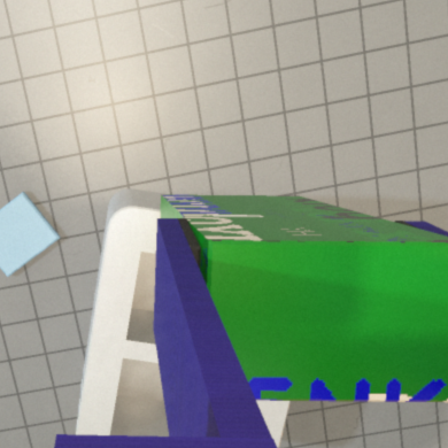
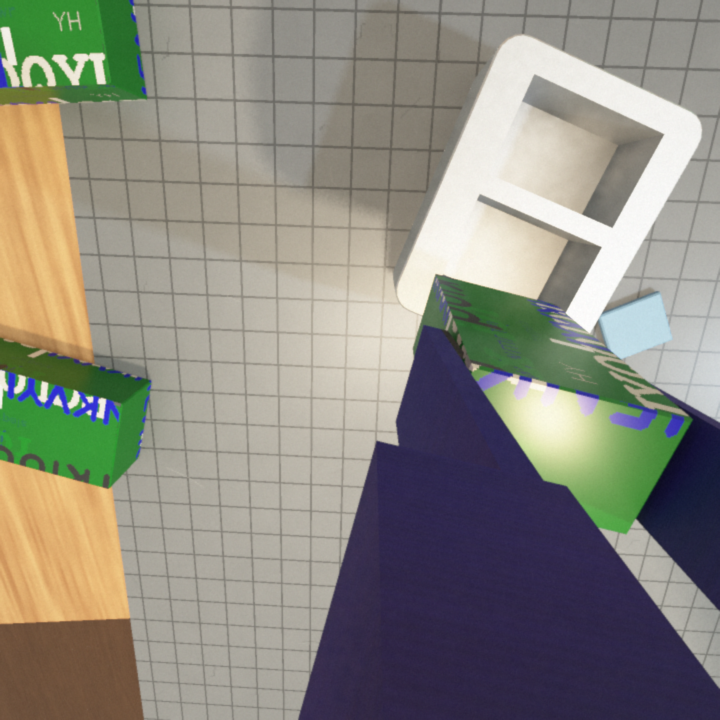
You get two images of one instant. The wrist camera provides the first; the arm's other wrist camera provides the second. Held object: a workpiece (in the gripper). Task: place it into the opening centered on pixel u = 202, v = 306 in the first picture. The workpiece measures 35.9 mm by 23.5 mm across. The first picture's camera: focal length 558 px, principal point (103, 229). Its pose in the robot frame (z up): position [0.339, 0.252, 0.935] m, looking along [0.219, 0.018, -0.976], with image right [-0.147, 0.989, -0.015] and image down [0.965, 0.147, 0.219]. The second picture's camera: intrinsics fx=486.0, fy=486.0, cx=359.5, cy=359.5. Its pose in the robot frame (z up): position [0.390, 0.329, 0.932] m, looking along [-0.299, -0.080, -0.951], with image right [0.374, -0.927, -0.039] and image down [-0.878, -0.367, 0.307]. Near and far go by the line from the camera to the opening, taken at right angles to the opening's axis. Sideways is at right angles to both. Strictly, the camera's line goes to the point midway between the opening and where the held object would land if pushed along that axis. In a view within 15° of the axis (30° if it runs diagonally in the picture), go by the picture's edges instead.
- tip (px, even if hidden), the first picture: (227, 239)
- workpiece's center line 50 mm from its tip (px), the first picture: (288, 287)
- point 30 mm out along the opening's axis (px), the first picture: (223, 353)
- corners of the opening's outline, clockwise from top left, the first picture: (140, 251), (280, 272), (260, 359), (125, 340)
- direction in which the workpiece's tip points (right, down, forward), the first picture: [0.01, -0.15, 0.99]
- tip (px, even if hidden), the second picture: (482, 326)
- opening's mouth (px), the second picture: (519, 264)
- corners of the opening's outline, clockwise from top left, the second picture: (479, 193), (602, 246), (557, 329), (439, 280)
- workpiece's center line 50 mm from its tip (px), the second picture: (524, 401)
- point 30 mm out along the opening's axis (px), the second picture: (555, 279)
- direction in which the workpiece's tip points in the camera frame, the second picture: [0.06, -0.37, 0.93]
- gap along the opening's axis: 3 mm
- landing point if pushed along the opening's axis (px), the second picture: (480, 324)
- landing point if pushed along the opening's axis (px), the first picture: (225, 237)
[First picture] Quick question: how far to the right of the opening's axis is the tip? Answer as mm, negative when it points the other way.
15
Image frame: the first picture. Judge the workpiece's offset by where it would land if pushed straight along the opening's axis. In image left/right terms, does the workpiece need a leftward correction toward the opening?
Yes
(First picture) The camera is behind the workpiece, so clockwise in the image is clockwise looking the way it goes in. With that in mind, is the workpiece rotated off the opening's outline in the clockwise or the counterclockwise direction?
It's rotated off in the counterclockwise direction.
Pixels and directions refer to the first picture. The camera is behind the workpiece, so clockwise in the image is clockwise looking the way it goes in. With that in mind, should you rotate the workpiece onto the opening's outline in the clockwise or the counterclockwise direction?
Rotate it in the clockwise direction.
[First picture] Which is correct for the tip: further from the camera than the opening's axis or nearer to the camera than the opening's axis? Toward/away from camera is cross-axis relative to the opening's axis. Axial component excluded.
nearer
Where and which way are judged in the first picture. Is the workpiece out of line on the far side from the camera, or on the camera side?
On the camera side, 14 mm.
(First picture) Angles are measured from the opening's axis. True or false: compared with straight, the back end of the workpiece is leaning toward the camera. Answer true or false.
true
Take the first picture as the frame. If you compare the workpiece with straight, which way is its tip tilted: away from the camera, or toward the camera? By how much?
Away from the camera, 3 degrees
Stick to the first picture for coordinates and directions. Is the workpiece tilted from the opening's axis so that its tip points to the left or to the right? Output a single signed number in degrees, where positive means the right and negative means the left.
-2
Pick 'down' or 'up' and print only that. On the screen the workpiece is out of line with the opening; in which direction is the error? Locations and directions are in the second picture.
down
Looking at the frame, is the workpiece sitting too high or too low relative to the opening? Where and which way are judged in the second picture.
Too low
